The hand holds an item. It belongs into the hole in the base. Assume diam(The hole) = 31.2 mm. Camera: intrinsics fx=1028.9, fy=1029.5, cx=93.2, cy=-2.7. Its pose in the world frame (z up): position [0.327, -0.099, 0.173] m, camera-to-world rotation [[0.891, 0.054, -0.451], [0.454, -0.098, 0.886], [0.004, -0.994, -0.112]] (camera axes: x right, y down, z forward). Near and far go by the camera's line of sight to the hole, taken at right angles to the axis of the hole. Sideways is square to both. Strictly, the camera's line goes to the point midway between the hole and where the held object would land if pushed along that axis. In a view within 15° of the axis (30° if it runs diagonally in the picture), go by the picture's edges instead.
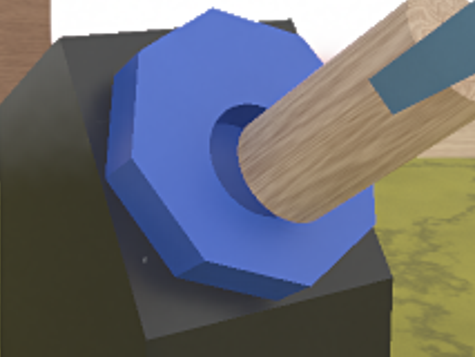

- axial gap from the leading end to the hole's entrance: 4.5 mm
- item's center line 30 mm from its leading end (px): (357, 118)
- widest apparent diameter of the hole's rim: 121 px
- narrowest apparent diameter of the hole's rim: 91 px
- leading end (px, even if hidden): (281, 171)
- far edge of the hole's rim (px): (299, 136)

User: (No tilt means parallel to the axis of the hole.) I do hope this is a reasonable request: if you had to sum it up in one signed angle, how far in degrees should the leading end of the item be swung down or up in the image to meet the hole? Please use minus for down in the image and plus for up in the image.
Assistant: +3°

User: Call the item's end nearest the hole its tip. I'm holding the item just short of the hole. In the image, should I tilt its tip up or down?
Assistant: Up
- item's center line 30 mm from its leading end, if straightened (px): (352, 128)

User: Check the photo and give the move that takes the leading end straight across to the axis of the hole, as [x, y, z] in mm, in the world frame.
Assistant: [-3.2, 0.6, 4.4]
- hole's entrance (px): (261, 159)
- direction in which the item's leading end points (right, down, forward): [-0.47, 0.54, 0.70]
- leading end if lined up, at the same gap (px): (270, 153)

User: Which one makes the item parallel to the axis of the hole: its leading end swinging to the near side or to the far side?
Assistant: far side

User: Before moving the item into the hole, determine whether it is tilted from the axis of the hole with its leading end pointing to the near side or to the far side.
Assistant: near side

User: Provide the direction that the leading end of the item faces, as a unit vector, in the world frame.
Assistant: [-0.70, 0.35, -0.62]

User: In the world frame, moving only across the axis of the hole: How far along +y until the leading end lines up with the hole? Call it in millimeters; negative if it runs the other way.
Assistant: 0.6
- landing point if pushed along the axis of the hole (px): (272, 177)

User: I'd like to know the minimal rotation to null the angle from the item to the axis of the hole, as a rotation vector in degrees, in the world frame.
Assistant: [5, 2, -5]
